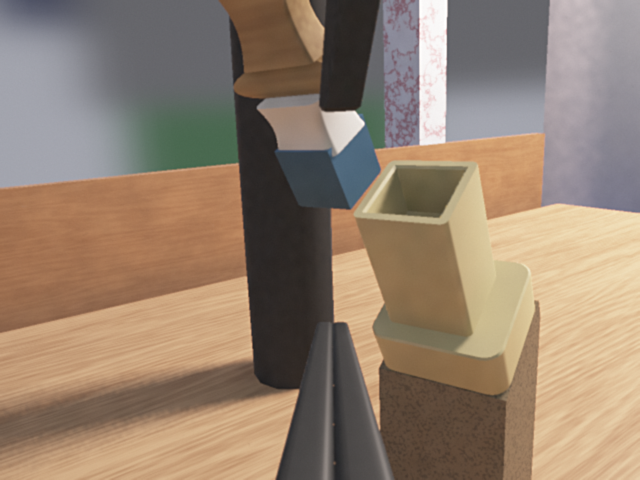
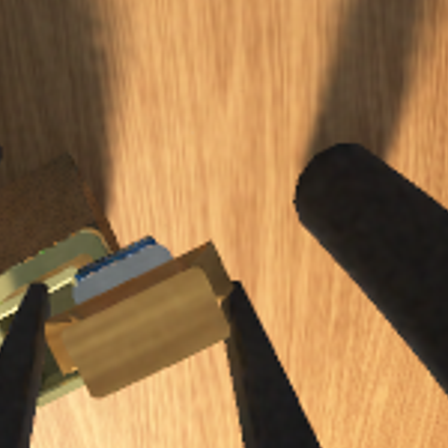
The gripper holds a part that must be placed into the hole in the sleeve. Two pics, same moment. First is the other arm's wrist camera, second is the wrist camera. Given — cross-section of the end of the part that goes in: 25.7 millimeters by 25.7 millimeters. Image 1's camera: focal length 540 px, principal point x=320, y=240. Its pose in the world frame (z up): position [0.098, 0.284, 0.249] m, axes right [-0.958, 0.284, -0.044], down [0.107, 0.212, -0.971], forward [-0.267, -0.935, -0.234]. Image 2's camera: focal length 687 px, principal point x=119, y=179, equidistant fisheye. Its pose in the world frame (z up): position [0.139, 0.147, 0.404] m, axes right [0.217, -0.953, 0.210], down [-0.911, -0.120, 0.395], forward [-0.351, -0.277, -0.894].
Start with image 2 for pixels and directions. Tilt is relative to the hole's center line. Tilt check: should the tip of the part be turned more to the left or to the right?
right
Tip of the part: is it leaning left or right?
Left.
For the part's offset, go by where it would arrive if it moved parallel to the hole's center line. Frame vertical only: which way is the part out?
Toward the top
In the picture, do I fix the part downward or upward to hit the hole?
Fix it downward in the picture.
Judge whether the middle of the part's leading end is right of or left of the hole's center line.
right
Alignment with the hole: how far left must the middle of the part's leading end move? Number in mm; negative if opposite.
25.5
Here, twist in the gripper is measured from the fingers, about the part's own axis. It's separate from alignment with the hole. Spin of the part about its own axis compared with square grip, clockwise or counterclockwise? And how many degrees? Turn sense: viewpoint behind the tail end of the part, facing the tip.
counterclockwise, 25°
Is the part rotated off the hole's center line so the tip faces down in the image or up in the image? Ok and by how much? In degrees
down, 1°
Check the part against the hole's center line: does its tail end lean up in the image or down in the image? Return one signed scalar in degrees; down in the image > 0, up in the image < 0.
-1
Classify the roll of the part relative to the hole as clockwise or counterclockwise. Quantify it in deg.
clockwise, 3°
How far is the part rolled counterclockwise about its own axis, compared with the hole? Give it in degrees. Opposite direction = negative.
-3
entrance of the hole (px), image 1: x=415, y=189
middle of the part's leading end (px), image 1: x=340, y=189
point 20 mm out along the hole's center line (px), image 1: x=404, y=144
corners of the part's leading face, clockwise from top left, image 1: x=332, y=171, x=380, y=173, x=350, y=210, x=301, y=206
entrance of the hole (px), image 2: x=54, y=339
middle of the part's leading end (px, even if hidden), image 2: x=130, y=286
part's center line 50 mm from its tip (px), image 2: x=137, y=308
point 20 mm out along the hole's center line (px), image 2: x=46, y=352
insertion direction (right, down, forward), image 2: [0.02, 0.03, 1.00]
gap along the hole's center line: 0.8 mm
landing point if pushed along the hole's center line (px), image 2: x=130, y=286
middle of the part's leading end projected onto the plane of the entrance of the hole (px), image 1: x=341, y=191
